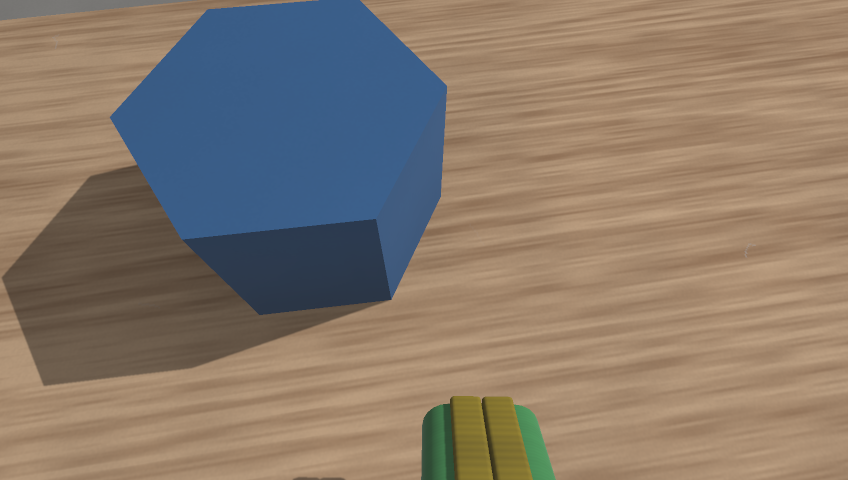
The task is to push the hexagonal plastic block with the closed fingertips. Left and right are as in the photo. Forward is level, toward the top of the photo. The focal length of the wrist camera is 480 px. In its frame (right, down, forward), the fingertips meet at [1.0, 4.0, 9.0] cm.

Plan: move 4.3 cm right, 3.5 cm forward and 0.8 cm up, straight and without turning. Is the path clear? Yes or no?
Yes
